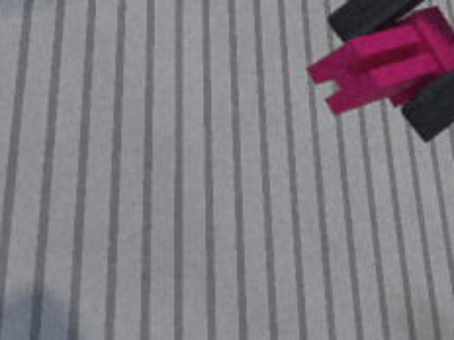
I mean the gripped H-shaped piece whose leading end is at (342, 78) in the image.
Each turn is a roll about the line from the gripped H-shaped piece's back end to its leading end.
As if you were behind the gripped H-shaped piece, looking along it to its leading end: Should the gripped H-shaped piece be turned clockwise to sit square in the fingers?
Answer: yes
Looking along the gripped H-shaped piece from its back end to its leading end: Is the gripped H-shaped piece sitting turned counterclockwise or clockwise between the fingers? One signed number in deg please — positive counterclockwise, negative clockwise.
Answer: 8
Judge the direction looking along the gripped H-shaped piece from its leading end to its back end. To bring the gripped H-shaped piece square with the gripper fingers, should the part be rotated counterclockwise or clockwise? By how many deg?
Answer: 8° counterclockwise
